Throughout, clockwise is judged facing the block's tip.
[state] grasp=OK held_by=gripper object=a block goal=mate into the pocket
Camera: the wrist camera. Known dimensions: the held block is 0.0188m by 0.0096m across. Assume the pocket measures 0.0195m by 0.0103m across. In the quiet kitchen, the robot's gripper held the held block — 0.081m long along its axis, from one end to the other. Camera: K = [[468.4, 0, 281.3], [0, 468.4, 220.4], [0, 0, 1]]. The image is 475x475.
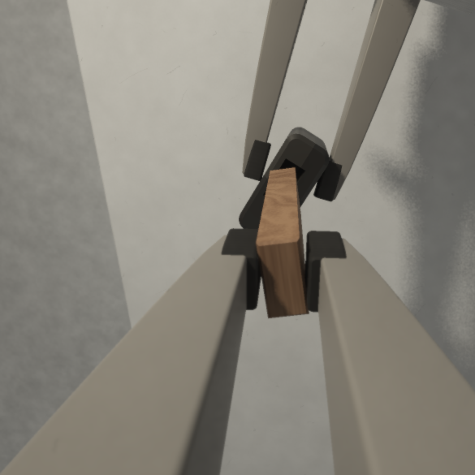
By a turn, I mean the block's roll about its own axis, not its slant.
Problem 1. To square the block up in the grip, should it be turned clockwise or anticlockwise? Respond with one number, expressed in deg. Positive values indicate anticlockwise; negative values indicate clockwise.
9
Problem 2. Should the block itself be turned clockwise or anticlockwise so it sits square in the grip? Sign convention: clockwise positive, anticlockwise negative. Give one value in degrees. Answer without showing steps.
-9
